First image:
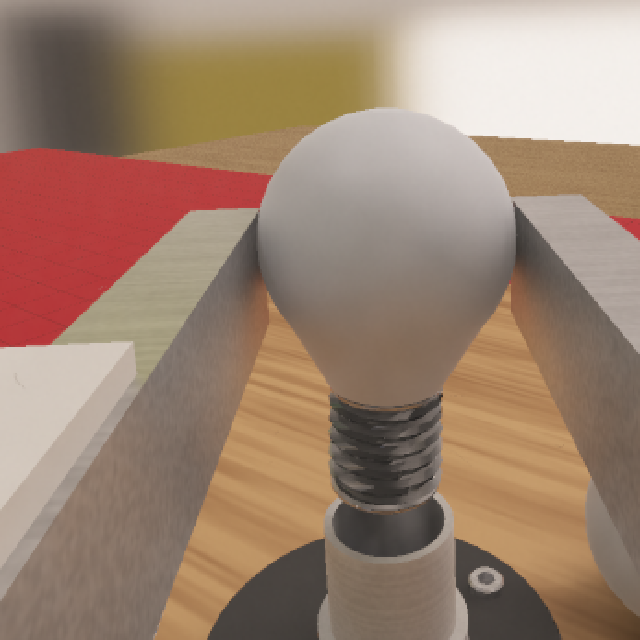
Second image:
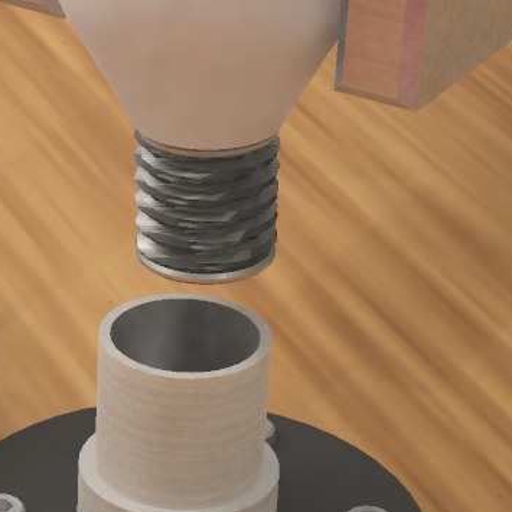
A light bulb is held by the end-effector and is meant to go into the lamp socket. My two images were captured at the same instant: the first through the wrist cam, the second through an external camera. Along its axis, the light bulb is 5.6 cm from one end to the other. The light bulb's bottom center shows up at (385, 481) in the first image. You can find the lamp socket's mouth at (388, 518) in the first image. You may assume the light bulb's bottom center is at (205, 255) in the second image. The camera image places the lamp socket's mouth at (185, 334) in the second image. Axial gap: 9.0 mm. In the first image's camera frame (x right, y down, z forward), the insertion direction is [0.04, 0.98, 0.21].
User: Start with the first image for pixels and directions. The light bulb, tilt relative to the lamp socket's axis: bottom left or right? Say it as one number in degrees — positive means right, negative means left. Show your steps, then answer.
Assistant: Bottom at (385, 481)
50 mm back along its center line: (387, 152)
If it were straight, that would be at (369, 152)
The difference has a component of 17.4 px right
At about 7.39 px/mm, that's 17.4 / 7.39 = 2.4 mm
Its top leans asin(2.4 / 50) = 3° that way, so its bottom points left
Answer: -3
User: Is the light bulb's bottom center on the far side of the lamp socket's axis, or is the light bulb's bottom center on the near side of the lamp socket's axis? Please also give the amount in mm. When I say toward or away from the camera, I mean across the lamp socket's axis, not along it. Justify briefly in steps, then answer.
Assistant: The first image: bottom at (385, 481), lamp socket at (388, 518)
The second image: bottom at (205, 255), lamp socket at (185, 334)
Let g be the gap along the axis, d the offset away from the first image's camera, and s the offset to the right in the first image
s ≈ -0.2 mm
In the first image it looks 5.1 mm out along the axis: 0.81 g + 0.59 d = 5.1
In the second image it looks 9.3 mm out along the axis: 0.87 g - 0.43 d + 0.23 s = 9.3
Solving: g = 8.9 mm, d = -3.6 mm
Answer: 3.6 mm to the near side
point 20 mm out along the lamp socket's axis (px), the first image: (383, 402)
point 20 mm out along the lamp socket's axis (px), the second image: (192, 181)
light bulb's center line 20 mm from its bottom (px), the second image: (207, 95)
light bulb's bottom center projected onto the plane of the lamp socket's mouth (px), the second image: (202, 322)
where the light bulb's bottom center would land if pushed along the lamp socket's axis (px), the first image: (387, 533)
